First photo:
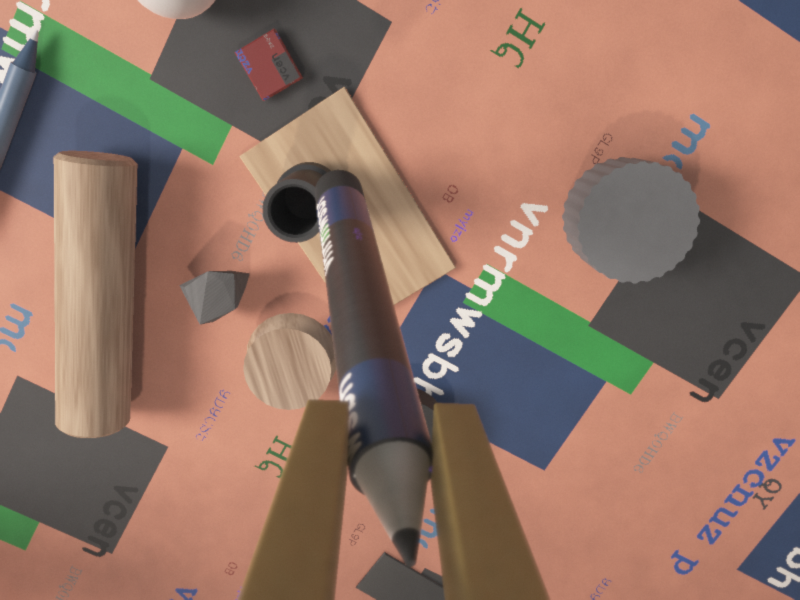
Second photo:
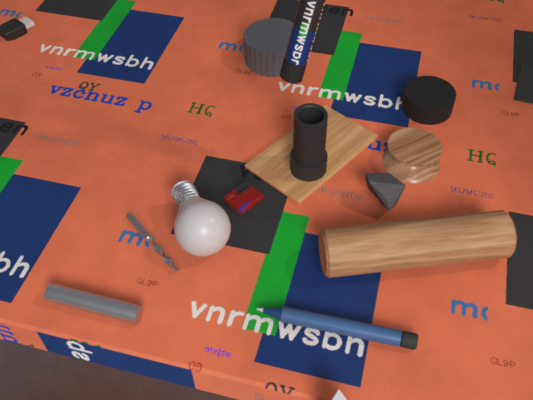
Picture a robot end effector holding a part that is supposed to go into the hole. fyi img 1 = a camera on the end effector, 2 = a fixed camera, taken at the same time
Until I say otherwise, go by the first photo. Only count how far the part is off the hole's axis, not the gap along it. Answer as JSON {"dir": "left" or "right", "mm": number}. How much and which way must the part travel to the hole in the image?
{"dir": "left", "mm": 18}
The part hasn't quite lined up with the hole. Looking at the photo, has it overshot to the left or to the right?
It has overshot to the right.
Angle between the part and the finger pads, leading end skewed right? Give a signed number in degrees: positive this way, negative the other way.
-8
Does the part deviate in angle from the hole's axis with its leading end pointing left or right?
left
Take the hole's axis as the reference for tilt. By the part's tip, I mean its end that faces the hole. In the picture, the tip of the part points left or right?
left
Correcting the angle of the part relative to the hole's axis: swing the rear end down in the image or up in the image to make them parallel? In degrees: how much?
17 degrees up
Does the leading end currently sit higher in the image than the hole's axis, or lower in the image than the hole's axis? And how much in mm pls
10 mm higher
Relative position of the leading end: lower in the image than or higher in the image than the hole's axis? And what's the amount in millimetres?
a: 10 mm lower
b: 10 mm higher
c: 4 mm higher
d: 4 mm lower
b
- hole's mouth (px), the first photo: (294, 211)
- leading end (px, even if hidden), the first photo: (338, 190)
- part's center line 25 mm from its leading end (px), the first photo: (344, 223)
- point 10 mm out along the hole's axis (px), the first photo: (290, 215)
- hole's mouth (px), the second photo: (310, 114)
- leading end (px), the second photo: (290, 78)
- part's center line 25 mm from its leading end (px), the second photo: (300, 44)
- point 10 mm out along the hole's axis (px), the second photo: (311, 103)
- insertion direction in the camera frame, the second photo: [0.02, 0.65, 0.76]
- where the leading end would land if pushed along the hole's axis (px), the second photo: (290, 100)
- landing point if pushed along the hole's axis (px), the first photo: (342, 184)
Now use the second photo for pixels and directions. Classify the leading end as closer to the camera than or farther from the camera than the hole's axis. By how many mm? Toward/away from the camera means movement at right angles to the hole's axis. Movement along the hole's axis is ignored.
14 mm farther
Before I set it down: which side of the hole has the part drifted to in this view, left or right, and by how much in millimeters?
Left, 15 millimeters
